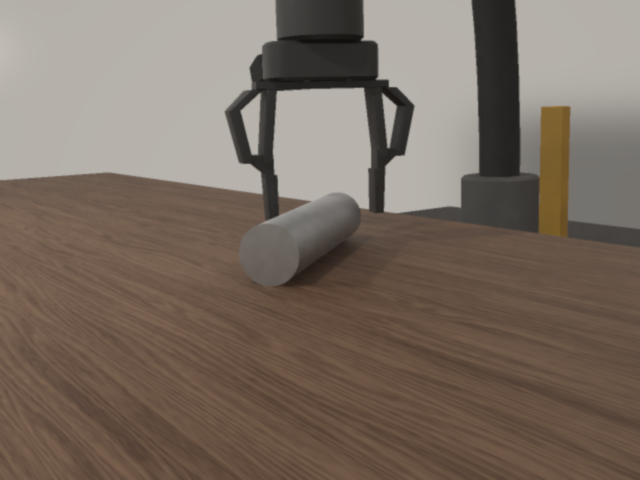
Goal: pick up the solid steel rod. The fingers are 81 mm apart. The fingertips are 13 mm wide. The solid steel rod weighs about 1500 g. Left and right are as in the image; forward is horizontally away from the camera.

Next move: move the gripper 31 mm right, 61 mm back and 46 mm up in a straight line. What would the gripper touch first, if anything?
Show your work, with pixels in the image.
Path of the gripper's tip: (325, 216) to (368, 162)
Height above the table: 19 mm to 65 mm
Nothing is in the way.
Answer: Nothing
